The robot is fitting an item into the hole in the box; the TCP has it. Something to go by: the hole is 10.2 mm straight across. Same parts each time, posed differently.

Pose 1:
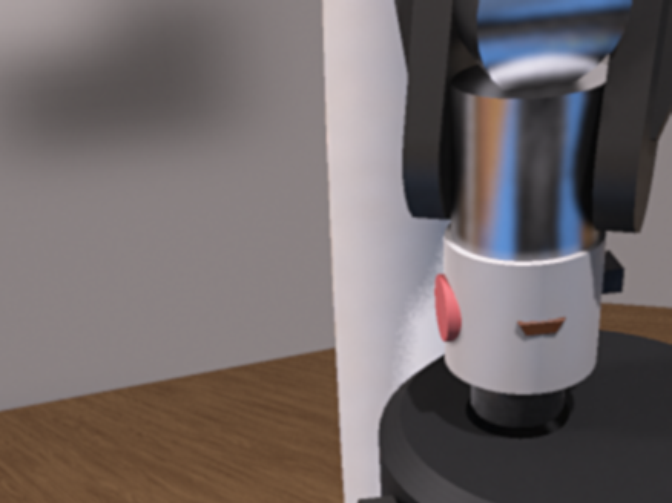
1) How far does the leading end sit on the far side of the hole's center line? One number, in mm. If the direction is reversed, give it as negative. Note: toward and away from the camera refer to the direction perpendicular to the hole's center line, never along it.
0.0

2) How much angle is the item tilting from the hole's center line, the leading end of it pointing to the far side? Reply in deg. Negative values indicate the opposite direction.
0

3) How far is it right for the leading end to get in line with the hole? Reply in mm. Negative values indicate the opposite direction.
0.0

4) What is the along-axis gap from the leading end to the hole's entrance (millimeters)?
0.7 mm

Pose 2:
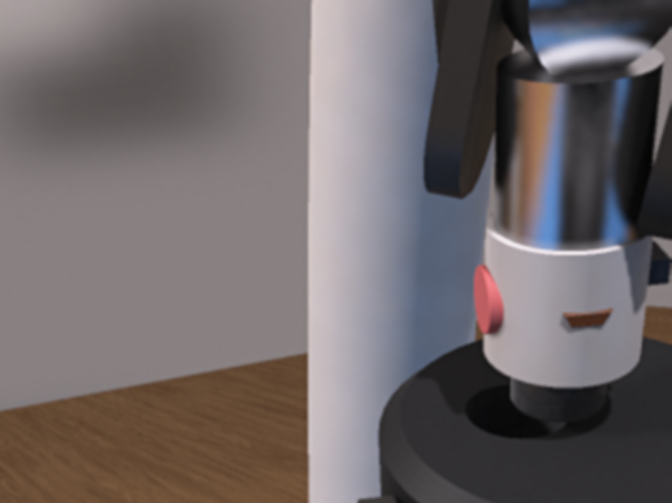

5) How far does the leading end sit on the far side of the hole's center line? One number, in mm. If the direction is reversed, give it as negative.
-0.3

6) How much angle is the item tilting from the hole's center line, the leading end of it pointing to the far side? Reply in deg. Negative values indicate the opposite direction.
0

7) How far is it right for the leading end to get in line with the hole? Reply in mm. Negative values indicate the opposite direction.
-3.8

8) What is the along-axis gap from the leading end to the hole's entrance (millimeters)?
1.9 mm

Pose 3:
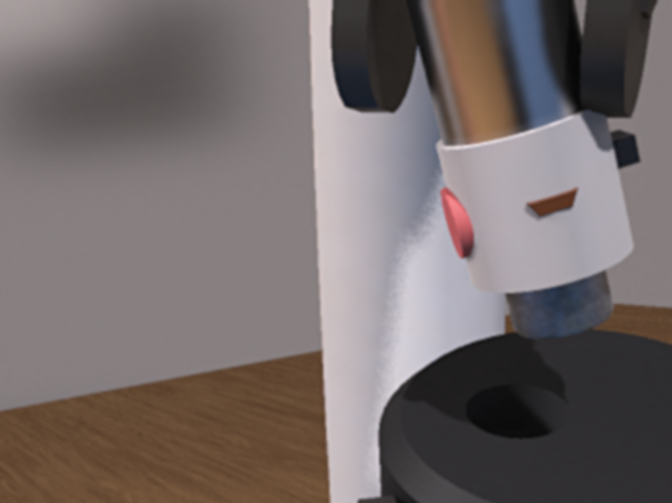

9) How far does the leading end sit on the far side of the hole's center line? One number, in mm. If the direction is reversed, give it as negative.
-2.6

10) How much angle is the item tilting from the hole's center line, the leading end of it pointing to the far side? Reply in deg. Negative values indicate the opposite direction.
-8

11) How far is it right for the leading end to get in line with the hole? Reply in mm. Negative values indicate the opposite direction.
-3.9

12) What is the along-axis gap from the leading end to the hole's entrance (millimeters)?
12.0 mm

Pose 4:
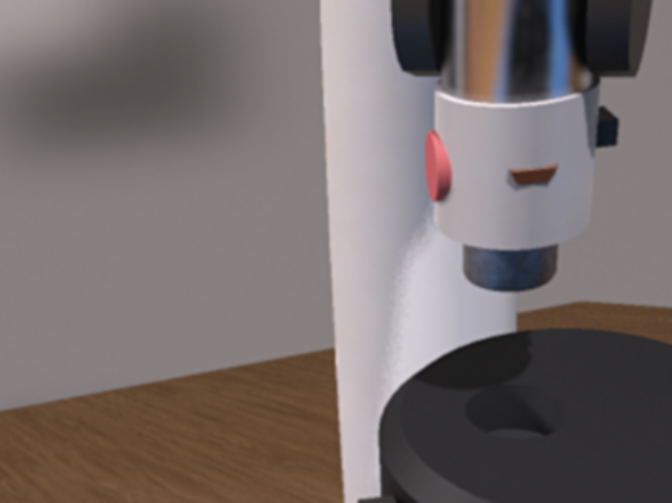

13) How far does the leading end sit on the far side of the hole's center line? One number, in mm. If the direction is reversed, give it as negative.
4.5

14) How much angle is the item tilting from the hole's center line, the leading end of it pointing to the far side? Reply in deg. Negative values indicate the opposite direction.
0

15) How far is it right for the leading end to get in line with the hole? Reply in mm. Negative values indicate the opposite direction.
1.2

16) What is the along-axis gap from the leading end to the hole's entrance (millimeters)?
13.4 mm

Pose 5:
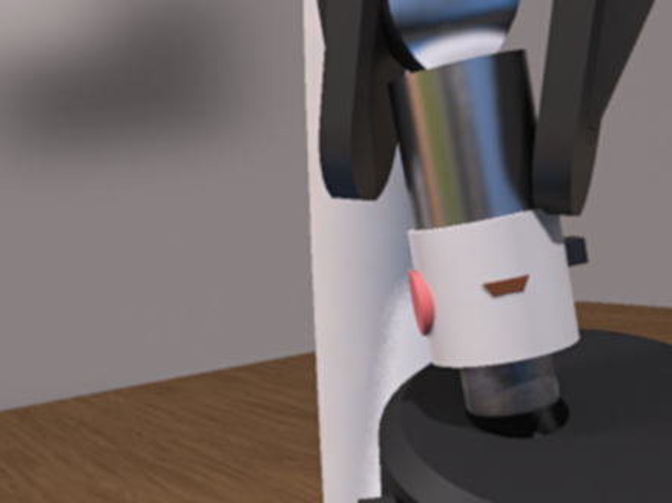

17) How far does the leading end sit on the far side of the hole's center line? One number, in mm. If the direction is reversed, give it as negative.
-1.5

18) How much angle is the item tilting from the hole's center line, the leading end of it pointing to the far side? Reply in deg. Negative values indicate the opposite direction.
-19

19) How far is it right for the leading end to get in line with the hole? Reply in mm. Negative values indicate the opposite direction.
0.4

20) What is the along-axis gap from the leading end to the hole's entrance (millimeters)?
1.7 mm

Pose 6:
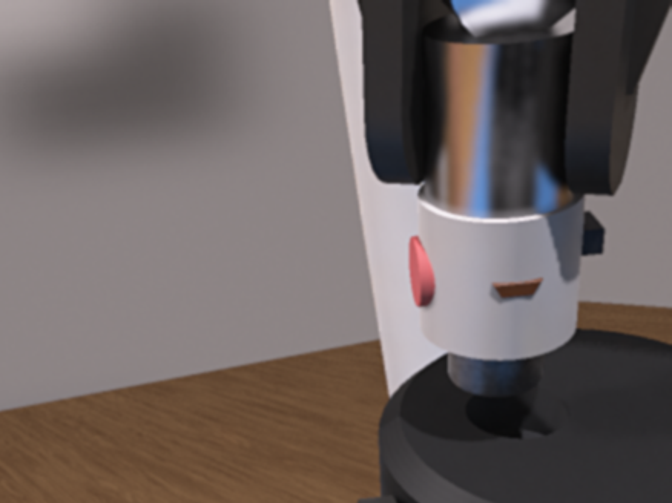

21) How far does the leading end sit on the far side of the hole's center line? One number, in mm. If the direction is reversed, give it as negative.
-2.6

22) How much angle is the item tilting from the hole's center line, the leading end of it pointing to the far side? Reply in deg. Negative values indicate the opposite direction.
0

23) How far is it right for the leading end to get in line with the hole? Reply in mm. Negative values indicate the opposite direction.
2.2

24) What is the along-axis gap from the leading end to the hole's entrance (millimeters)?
5.9 mm

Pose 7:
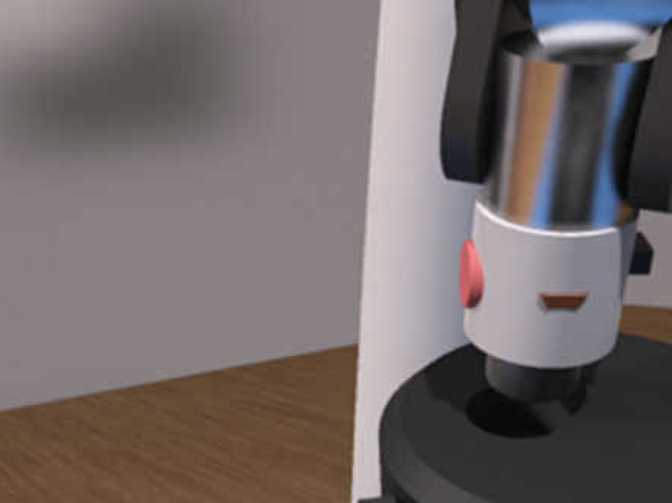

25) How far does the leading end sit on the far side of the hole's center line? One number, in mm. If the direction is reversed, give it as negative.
1.3

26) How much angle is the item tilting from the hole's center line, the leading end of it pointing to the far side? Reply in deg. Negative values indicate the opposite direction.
0

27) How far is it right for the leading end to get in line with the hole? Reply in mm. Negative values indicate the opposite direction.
-1.3

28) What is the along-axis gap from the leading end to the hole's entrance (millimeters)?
3.0 mm

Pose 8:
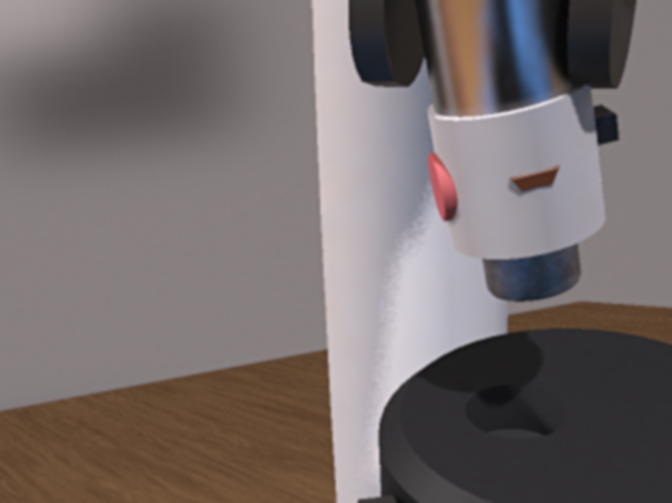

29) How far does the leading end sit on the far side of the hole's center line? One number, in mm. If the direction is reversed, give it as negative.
3.8

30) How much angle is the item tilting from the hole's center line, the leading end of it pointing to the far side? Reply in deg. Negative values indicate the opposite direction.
-2

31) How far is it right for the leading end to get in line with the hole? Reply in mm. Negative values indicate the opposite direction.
-1.1

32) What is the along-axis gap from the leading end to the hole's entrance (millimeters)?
12.7 mm
